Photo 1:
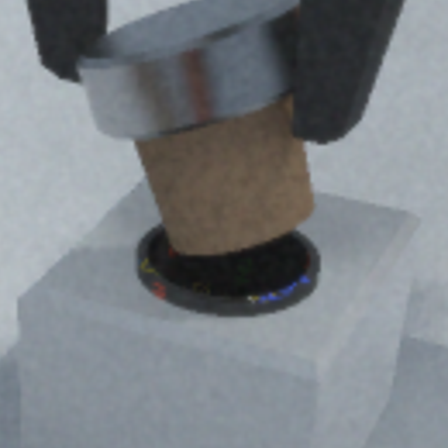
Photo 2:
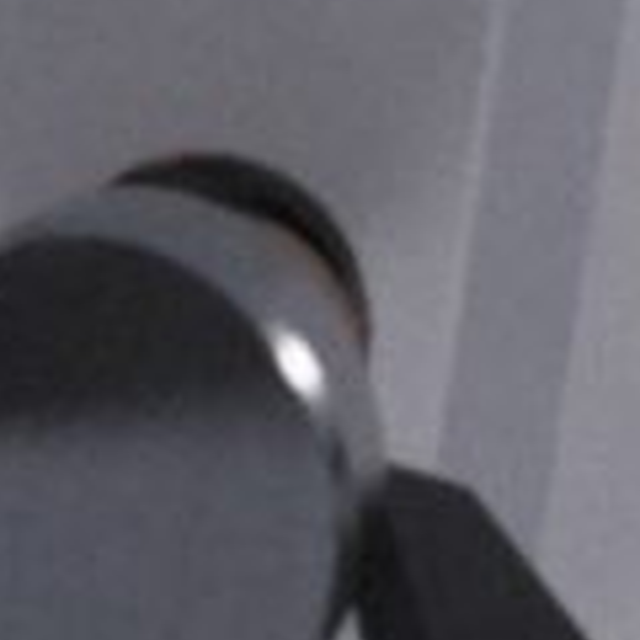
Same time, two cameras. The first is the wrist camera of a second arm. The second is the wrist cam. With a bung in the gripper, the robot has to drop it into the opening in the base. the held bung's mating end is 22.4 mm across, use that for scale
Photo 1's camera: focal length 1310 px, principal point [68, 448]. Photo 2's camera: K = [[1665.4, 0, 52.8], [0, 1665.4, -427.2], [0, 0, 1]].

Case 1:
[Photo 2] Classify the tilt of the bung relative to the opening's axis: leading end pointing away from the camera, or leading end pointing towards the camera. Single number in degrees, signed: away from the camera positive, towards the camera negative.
+9.0

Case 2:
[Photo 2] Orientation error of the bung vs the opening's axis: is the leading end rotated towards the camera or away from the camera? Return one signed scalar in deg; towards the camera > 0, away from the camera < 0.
-9.0

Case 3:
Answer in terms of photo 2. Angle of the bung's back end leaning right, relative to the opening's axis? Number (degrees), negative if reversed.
-19.1

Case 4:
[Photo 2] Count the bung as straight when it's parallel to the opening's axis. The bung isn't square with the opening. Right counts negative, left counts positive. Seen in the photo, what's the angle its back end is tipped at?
19.1°

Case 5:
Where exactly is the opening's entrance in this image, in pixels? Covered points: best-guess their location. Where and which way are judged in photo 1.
[228, 254]

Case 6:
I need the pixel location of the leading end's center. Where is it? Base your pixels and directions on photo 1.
[242, 224]

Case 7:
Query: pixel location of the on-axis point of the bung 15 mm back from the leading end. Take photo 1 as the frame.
[215, 121]

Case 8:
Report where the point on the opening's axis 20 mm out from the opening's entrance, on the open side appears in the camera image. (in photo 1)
[239, 122]

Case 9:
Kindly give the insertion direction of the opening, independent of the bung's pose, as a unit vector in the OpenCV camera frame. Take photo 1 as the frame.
[0.00, 0.79, 0.62]

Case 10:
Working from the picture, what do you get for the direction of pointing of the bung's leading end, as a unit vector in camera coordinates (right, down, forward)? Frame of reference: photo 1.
[0.30, 0.86, 0.42]

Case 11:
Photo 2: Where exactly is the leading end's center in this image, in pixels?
[230, 352]

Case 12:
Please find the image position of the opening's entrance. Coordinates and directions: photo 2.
[205, 328]

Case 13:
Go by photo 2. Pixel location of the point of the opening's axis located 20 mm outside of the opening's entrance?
[222, 448]

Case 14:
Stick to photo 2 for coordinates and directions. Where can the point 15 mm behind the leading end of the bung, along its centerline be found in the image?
[168, 416]

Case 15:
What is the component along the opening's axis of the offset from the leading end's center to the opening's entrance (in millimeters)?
5.0

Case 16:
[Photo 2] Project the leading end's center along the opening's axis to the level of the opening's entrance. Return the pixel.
[225, 326]

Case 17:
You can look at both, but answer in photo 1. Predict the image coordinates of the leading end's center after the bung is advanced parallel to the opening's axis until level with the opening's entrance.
[239, 255]

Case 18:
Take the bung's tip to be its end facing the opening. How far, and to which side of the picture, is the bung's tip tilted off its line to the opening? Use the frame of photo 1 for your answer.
19.0° to the right

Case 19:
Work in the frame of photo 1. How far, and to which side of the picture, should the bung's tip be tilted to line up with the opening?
19.0° to the left
